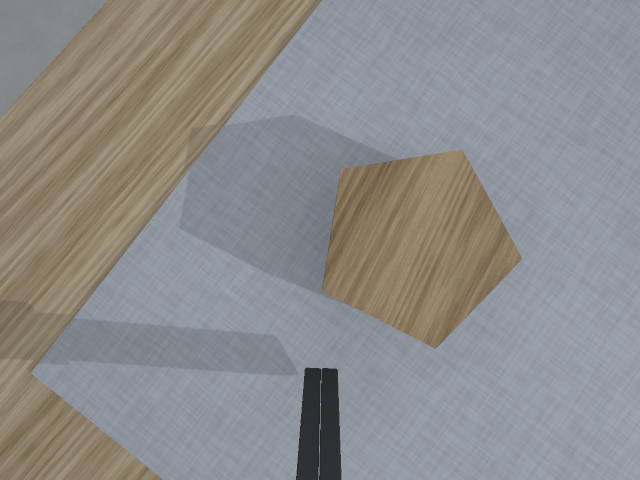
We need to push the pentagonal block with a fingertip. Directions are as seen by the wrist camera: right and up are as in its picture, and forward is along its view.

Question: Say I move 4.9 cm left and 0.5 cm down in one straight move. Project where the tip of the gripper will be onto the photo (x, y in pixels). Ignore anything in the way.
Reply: (182, 395)

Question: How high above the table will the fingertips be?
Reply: 1.0 cm

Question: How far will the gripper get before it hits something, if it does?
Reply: All the way
